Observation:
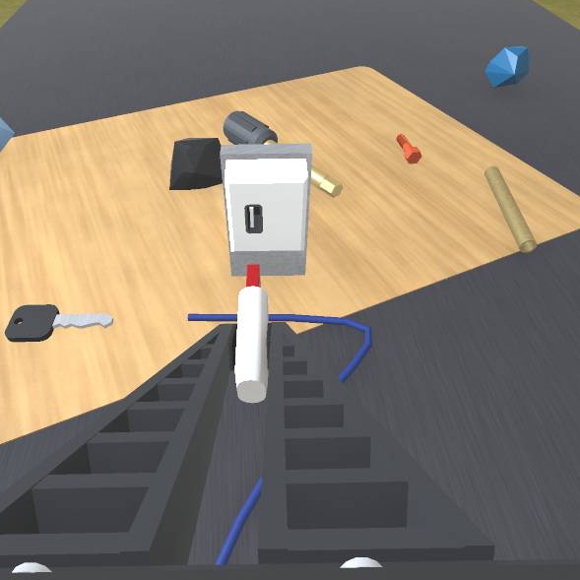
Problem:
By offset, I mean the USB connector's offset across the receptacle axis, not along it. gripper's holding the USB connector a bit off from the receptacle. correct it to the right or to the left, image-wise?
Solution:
to the left
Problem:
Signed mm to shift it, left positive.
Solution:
0.7 mm
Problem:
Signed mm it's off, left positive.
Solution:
-0.7 mm
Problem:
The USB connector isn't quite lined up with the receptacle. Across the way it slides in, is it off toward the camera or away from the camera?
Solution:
toward
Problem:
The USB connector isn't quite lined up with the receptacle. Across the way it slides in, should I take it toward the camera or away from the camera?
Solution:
away
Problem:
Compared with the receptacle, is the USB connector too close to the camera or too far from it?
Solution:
Too close
